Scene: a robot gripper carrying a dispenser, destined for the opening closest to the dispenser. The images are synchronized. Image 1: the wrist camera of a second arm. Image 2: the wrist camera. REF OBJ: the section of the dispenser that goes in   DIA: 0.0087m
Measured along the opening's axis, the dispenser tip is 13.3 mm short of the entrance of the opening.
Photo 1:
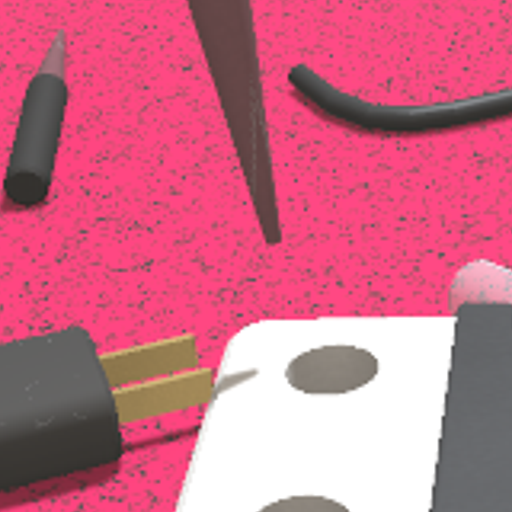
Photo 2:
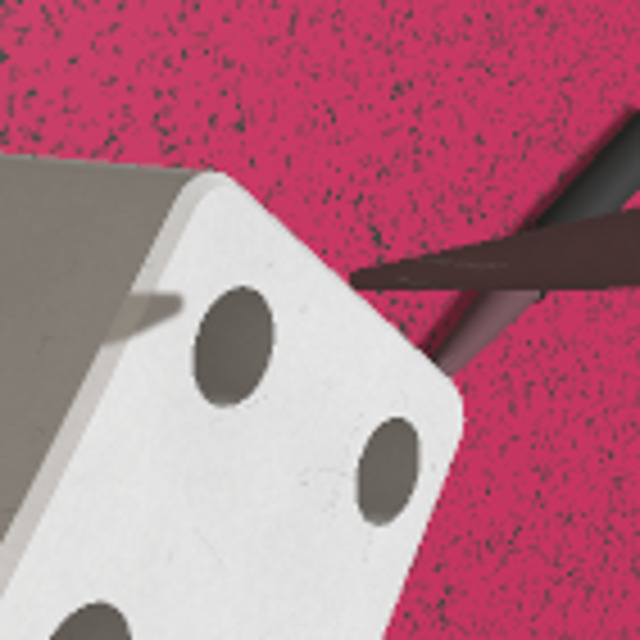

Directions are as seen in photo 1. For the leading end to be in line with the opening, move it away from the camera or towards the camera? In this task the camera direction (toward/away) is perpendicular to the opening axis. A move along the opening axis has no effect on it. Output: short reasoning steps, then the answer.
Photo 1: leading end at (274,242), opening at (332,369)
Photo 2: leading end at (356,280), opening at (234,346)
Let g be the gap along the axis, d the offset away from photo 1's camera, and s the offset to the right in photo 1
s ≈ -4.7 mm
In photo 1 it looks 14.3 mm out along the axis: 0.85 g + 0.53 d + 0.01 s = 14.3
In photo 2 it looks -6.5 mm across the axis (down is positive): -0.98 d + 0.18 s = -6.5
Solving: g = 13.3 mm, d = 5.8 mm
Final answer: towards
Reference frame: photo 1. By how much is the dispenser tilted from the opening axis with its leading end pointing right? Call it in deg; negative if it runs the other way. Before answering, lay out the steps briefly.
Leading end at (274,242)
20 mm back along its center line: (233,64)
If it were straight, that would be at (254,71)
The difference has a component of 20.1 px left
At about 9.79 px/mm, that's 20.1 / 9.79 = 2.1 mm
Its tail end leans asin(2.1 / 20) = 6° that way, so its leading end points right
Final answer: 6
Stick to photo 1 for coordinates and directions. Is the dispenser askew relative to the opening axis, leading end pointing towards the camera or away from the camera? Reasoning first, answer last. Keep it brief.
If it were straight, the dispenser would be seen about 62° from end-on
It's seen about 71° from end-on
Its tail end leans 71 - 62 = 9° away from the camera, so its leading end points towards the camera
Final answer: towards
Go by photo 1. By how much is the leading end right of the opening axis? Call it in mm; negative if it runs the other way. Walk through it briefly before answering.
Leading end at (274,242), opening at (332,369)
Gap along the axis ≈ 13.3 mm
Pushed straight in, it lands at (286,347)
Its miss has a component of 43.3 px left
Scale that way ≈ 9.18 px/mm
Offset = 43.3 / 9.18 = 4.7 mm
Final answer: -4.7
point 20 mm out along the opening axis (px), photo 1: (315,206)
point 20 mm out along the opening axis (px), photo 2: (435,370)
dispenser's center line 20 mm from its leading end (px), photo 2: (562,256)
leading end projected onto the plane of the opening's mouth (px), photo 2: (222,266)
